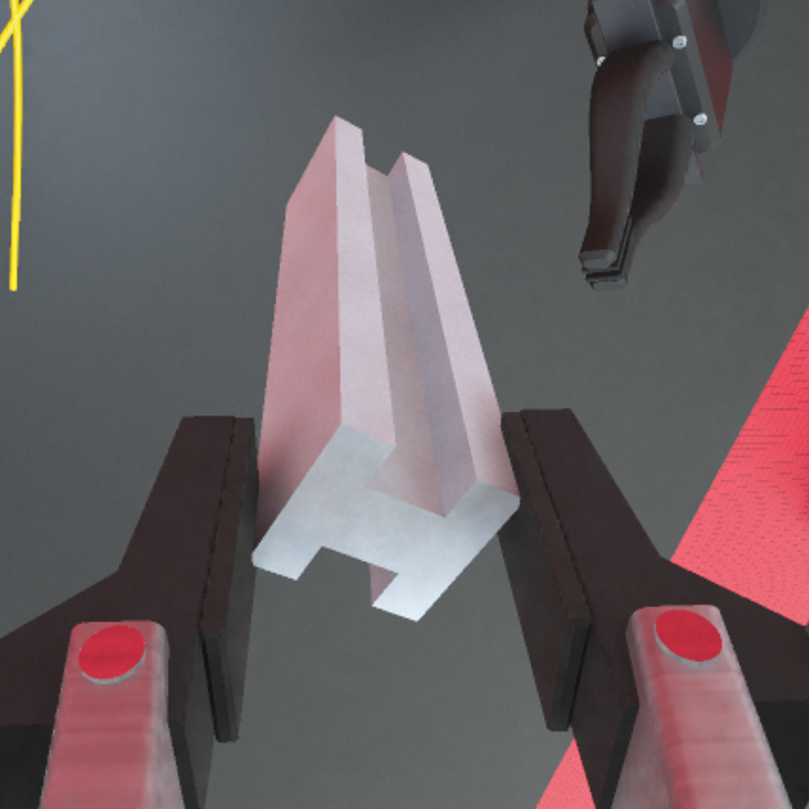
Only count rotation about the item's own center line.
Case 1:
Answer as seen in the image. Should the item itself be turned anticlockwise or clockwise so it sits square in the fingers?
Anticlockwise
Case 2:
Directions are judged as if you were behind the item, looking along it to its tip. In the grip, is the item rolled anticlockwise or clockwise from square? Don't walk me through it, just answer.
Clockwise
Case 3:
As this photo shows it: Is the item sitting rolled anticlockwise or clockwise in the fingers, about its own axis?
Clockwise
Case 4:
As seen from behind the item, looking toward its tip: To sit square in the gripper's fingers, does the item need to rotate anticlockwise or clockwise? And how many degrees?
29° anticlockwise
